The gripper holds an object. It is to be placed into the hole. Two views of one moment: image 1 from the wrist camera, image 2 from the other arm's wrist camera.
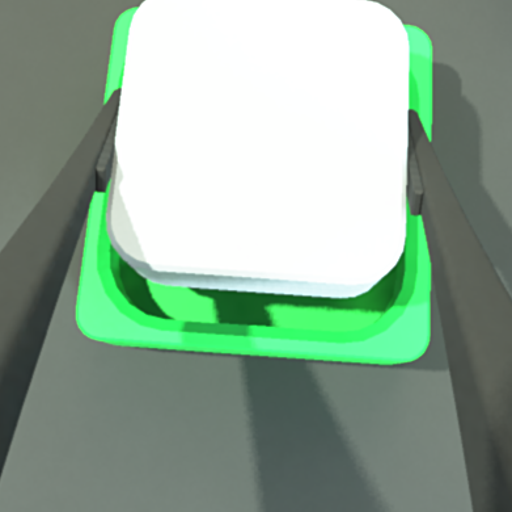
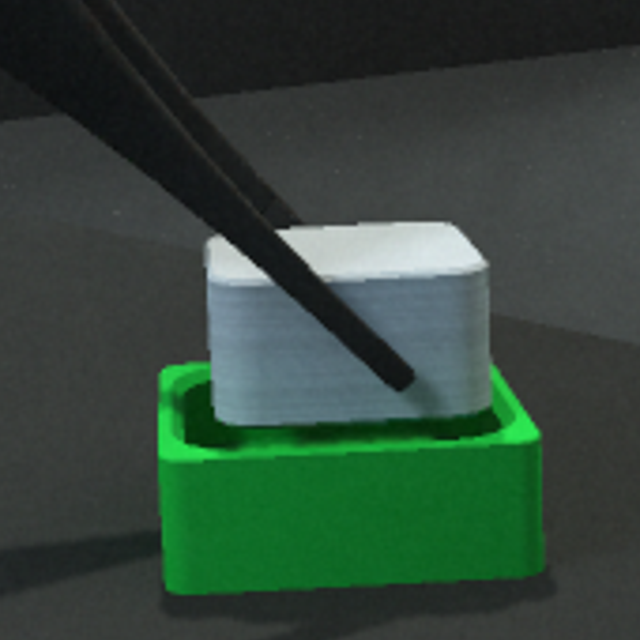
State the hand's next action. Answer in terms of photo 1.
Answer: It's lined up and straight, so slide it straight in.
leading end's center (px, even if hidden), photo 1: (262, 161)
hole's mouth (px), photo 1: (263, 172)
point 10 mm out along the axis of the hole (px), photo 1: (263, 159)
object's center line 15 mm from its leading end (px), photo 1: (262, 140)
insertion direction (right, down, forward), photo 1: [-0.01, 0.37, 0.93]
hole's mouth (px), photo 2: (335, 398)
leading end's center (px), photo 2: (345, 389)
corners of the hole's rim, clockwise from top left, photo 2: (182, 369), (464, 354), (514, 433), (183, 451)
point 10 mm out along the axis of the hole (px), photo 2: (332, 339)
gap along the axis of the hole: 1 mm
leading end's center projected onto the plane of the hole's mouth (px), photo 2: (345, 397)
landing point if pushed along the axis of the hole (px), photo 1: (262, 162)

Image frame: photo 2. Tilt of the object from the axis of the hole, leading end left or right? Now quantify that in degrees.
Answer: 0°

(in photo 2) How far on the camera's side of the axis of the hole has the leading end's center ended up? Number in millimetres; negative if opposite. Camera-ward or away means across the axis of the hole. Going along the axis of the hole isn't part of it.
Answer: 0

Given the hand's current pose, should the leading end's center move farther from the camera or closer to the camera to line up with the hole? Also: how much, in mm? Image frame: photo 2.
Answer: 0 mm
